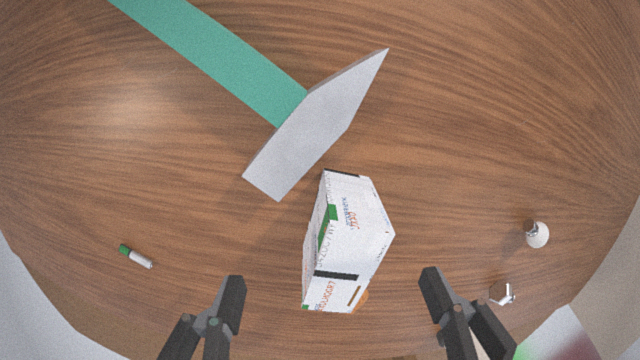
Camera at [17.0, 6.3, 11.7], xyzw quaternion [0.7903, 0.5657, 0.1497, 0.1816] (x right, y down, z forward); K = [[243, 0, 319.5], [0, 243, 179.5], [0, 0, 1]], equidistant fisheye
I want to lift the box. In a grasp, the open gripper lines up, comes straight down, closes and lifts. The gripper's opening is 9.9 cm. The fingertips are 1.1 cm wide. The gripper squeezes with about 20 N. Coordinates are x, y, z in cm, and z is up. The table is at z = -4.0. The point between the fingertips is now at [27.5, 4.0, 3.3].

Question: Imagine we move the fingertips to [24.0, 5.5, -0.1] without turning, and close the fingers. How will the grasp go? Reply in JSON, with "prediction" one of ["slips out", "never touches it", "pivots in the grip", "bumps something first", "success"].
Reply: {"prediction": "slips out"}

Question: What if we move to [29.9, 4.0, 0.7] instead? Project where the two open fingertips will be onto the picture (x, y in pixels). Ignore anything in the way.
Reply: [270, 274] and [409, 268]

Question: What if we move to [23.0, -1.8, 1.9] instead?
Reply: [142, 228] and [297, 233]
